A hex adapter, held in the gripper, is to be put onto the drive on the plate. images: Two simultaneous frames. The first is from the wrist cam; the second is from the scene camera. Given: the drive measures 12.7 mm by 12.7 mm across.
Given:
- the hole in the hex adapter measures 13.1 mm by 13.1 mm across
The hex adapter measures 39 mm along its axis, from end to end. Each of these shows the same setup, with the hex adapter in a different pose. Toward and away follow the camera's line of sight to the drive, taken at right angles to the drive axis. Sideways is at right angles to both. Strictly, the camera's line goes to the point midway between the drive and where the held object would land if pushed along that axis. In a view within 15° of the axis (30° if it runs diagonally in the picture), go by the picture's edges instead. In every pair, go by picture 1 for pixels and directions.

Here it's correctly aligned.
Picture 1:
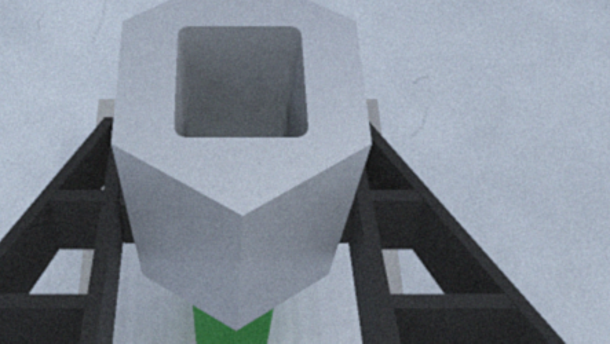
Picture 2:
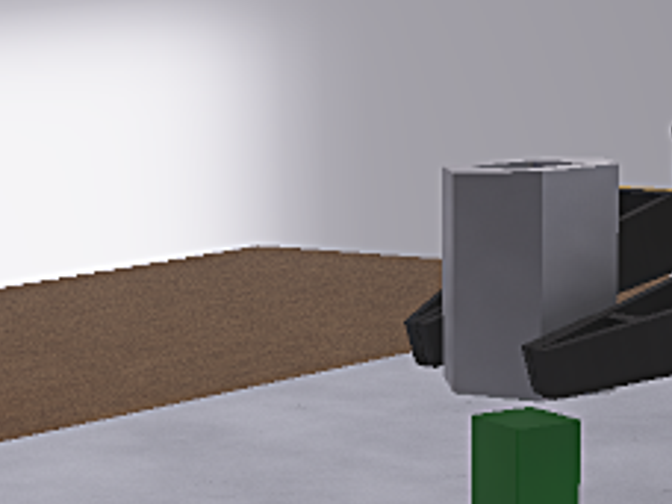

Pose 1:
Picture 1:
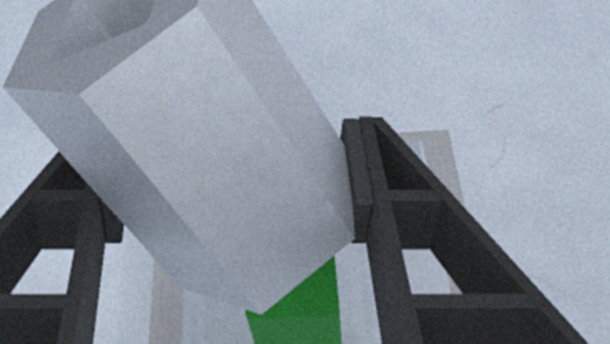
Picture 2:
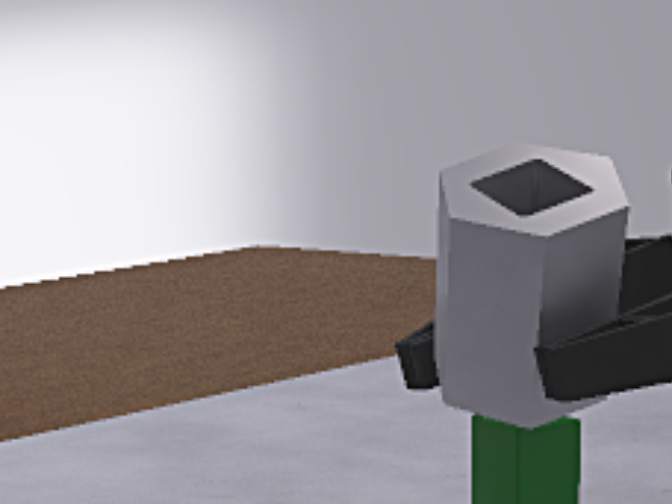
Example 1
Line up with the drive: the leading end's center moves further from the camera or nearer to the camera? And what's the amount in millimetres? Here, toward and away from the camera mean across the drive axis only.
4 mm nearer
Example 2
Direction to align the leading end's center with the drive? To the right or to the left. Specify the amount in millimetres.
2 mm right
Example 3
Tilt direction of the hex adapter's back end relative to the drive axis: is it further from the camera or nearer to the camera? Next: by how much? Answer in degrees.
17.8 degrees further
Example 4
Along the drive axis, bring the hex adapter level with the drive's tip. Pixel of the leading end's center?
(272, 247)
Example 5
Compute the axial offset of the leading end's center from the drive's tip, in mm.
8

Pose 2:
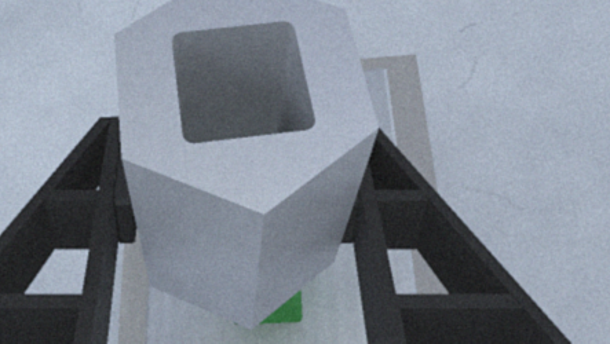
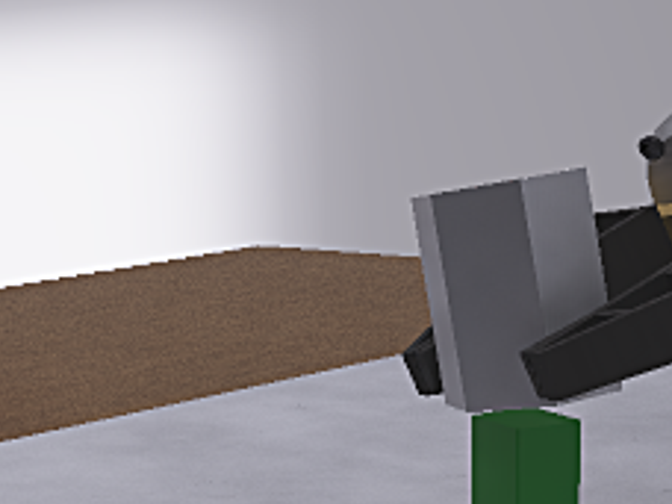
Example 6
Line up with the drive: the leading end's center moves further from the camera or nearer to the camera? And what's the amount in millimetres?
2 mm further
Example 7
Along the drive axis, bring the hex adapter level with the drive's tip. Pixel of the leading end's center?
(238, 230)
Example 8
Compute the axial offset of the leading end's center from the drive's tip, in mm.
3

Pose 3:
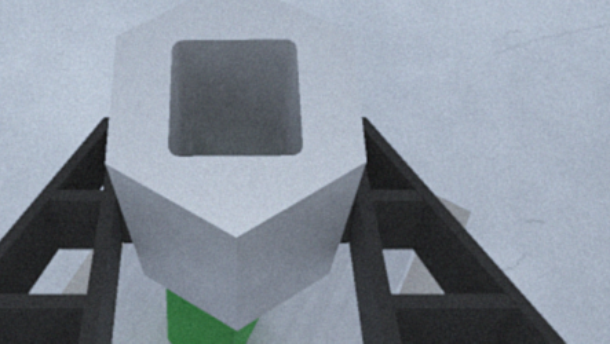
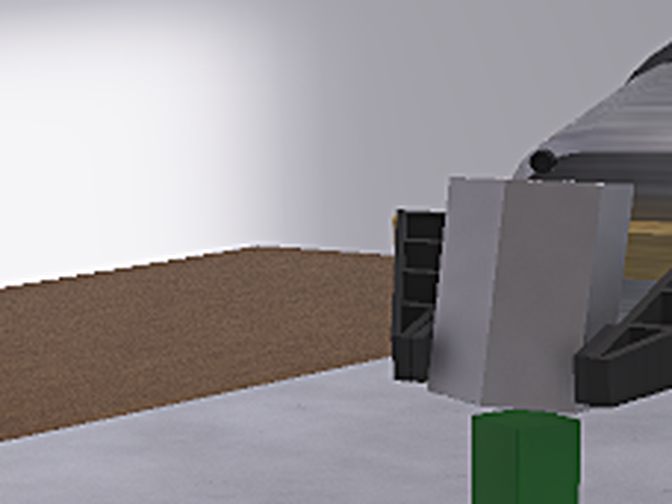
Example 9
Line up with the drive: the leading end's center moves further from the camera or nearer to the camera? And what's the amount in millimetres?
0 mm
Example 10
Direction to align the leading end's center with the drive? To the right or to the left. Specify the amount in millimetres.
2 mm left
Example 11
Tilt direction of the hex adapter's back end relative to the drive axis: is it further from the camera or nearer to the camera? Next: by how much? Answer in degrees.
7.0 degrees nearer
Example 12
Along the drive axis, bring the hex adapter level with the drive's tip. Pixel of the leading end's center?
(234, 232)
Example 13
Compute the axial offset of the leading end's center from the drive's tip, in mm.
3

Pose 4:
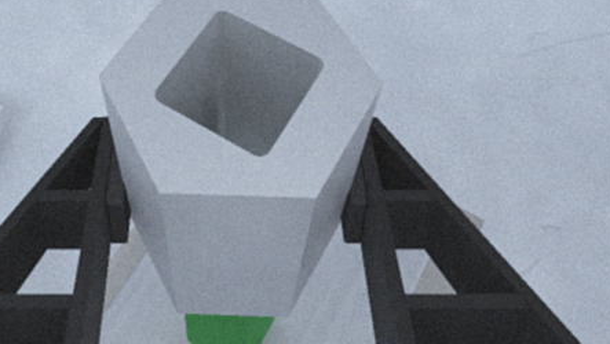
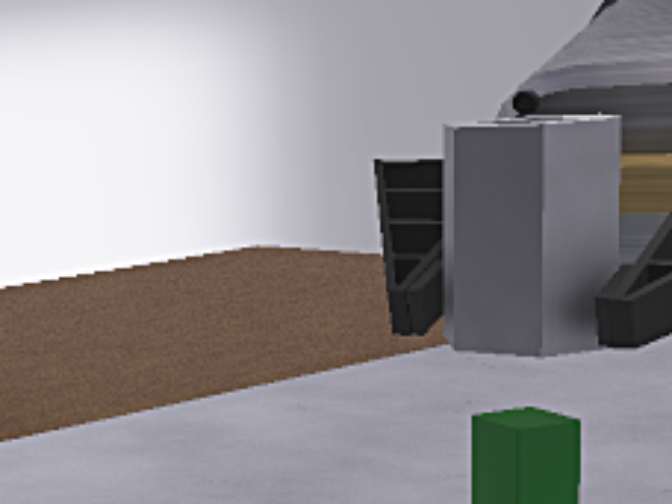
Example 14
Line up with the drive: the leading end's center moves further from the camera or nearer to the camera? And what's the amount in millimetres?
0 mm
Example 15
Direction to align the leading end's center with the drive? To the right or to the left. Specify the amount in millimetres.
0 mm
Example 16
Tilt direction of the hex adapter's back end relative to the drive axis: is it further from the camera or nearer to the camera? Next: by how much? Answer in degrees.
0.3 degrees nearer
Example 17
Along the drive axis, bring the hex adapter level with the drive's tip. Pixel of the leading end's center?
(233, 257)
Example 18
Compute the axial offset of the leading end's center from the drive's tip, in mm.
14

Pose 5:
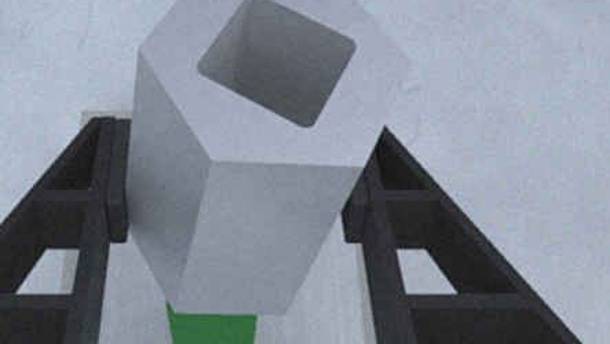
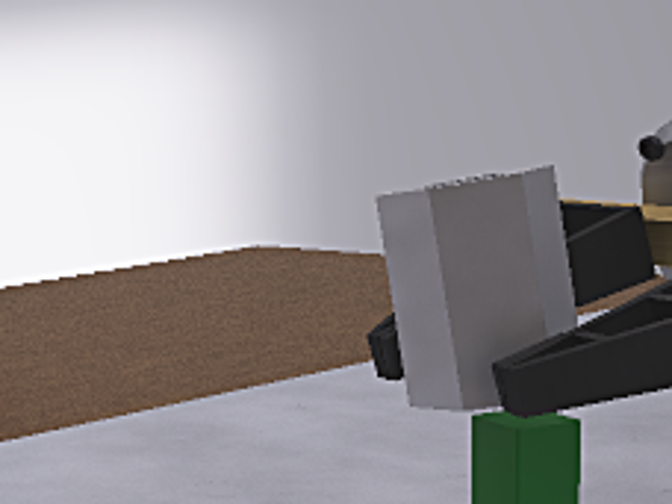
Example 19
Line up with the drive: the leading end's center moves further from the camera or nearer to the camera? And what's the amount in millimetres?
4 mm nearer
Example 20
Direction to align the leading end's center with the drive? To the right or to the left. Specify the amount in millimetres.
2 mm left
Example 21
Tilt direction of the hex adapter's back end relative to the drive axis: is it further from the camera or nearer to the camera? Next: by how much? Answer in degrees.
4.4 degrees further
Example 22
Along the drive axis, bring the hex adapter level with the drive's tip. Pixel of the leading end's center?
(226, 234)
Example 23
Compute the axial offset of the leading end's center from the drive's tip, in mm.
4
